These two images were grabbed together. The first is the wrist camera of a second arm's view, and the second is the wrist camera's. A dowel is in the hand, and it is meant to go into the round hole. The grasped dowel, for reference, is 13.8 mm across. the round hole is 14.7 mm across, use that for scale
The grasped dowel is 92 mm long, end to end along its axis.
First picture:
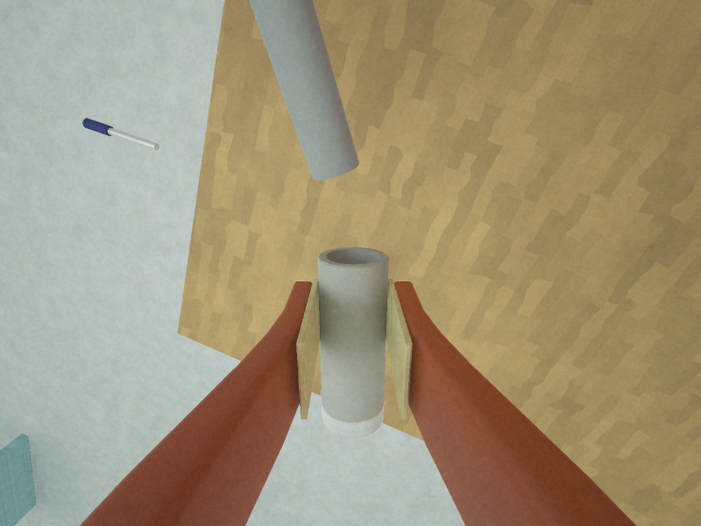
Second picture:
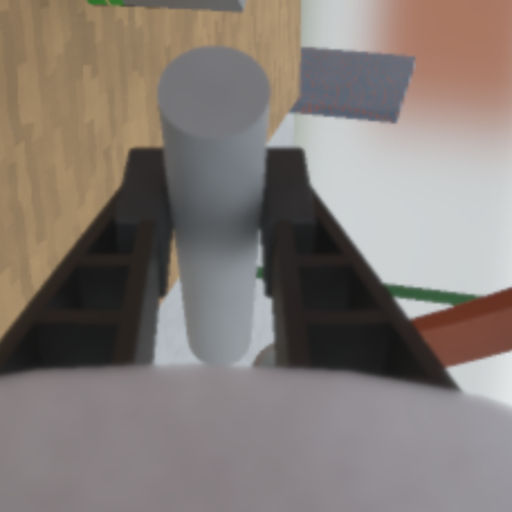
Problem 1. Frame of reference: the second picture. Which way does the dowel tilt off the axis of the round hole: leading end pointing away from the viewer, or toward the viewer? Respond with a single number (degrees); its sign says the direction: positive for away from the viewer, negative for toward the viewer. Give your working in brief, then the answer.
If it were straight, the dowel would be seen about 38° from end-on
It's seen about 19° from end-on
Its tail end leans 38 - 19 = 19° toward the viewer, so its leading end points away from the viewer
Answer: +19

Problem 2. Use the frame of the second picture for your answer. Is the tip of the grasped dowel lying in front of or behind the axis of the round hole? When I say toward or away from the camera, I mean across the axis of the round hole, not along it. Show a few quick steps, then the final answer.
The second picture: leading end at x=219, y=336, round hole at x=290, y=369
The first picture: leading end at x=336, y=170, round hole at x=353, y=255
Let g be the gap along the axis, d the offset away from the second picture's camera, and s the offset to the right in the second picture
s ≈ -13.0 mm
In the second picture it looks 10.6 mm out along the axis: 0.57 g + 0.82 d + 0.05 s = 10.6
In the first picture it looks 24.1 mm out along the axis: 0.96 g + 0.08 d - 0.27 s = 24.1
Solving: g = 21.6 mm, d = -1.3 mm
Answer: in front

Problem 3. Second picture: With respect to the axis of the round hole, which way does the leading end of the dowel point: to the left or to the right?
left
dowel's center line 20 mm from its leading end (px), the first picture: x=311, y=95
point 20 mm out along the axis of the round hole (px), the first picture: x=353, y=179
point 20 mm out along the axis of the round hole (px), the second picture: x=277, y=318
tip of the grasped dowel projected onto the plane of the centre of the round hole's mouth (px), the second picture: x=238, y=389
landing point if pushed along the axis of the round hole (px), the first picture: x=336, y=244
